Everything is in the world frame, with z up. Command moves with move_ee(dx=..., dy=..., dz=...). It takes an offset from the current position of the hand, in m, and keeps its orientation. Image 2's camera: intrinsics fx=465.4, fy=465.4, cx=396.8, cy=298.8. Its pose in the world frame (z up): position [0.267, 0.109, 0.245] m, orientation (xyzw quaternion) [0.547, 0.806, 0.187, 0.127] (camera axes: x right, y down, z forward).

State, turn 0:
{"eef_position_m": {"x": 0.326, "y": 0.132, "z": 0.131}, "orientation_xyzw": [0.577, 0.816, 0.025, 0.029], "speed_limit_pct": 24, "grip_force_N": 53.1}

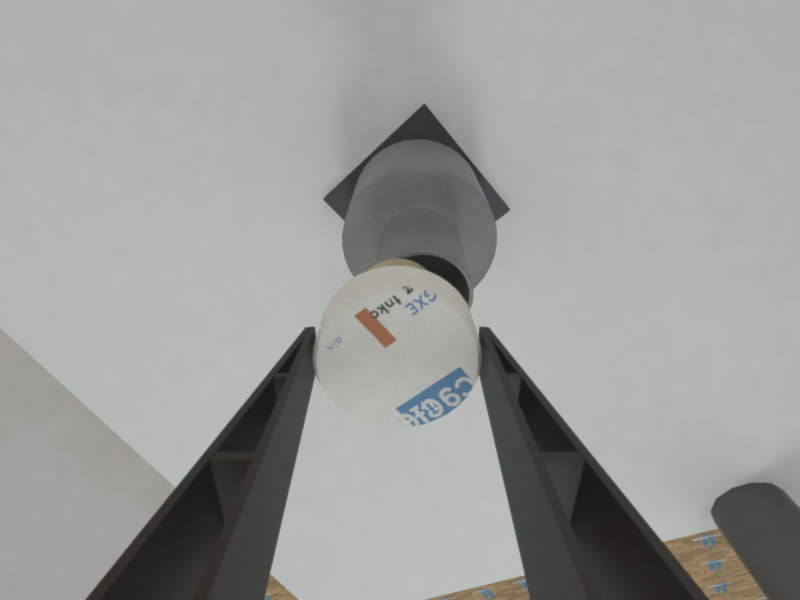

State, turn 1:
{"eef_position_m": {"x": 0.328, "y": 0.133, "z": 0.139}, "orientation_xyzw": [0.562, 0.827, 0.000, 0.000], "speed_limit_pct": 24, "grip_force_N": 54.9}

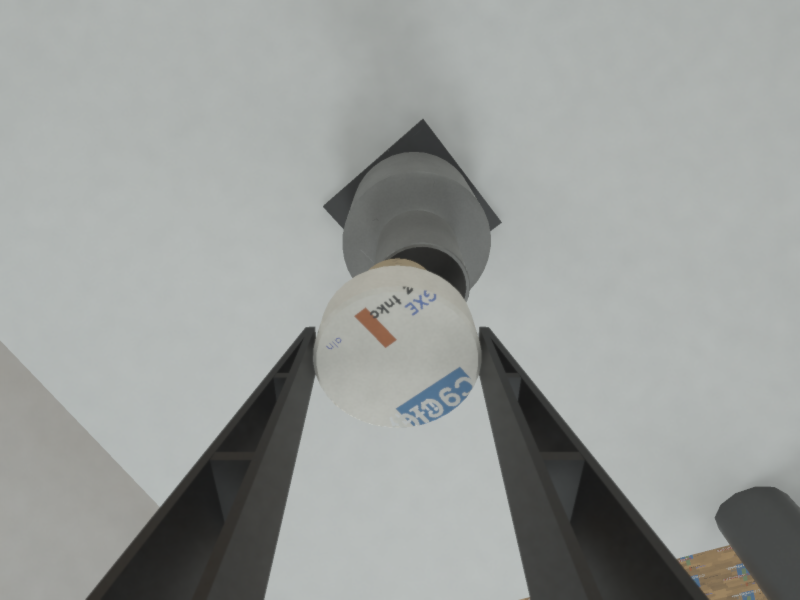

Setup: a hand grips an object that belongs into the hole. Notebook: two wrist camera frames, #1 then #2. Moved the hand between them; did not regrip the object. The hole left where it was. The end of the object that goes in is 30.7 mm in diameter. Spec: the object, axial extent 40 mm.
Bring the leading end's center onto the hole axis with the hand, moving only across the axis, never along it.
move_ee(dx=-0.002, dy=0.008, dz=0.000)
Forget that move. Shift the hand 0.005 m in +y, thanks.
move_ee(dx=0.000, dy=0.005, dz=0.000)
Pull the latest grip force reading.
54.9 N
